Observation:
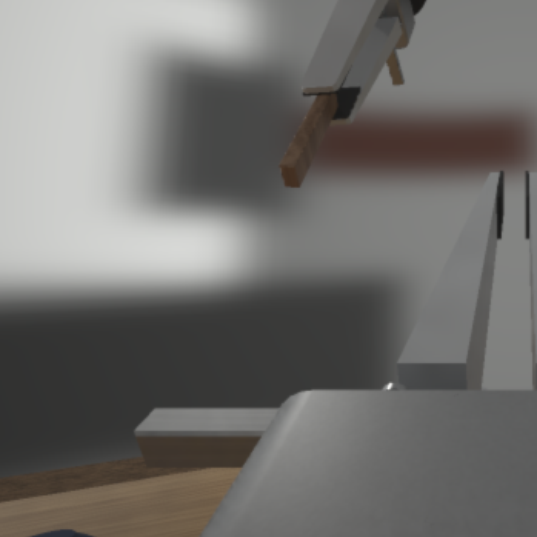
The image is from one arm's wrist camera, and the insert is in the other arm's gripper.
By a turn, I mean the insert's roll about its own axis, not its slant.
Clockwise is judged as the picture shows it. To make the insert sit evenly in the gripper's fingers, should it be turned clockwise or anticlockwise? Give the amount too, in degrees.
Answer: 12° anticlockwise
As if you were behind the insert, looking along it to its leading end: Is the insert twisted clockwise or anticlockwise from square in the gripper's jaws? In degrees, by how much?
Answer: 12° anticlockwise
